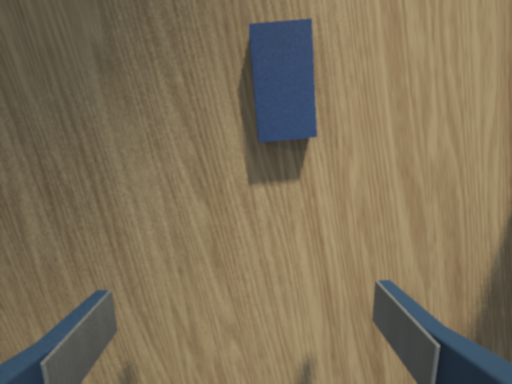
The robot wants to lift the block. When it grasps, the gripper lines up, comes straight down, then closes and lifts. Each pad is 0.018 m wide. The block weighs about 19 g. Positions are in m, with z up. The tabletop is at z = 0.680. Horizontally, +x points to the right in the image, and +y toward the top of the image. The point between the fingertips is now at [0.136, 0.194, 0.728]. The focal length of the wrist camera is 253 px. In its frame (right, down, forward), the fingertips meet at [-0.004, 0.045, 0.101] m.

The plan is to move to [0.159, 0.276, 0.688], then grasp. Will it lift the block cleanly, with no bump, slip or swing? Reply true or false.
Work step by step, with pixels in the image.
Open fingertips: [185, 106] and [392, 103]
Their height above the table: 0.008 m
Way in: clear.
The fingers overlap it by 0.007 m from their tips.
Width at the pads: 0.029 m
Once gripped, the pads press on it head-on.
Weight: about 19 g
Center of mass: [282, 86], 0.009 m horizontally from the middle of where it's gripped
The pads can hold that.
Answer: true

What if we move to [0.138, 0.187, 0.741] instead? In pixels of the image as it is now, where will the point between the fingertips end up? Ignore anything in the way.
[250, 347]

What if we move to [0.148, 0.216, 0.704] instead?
[269, 231]

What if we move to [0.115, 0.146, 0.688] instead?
[209, 336]

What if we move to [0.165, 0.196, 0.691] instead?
[299, 257]

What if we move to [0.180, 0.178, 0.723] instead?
[346, 330]

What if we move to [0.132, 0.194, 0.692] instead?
[238, 263]
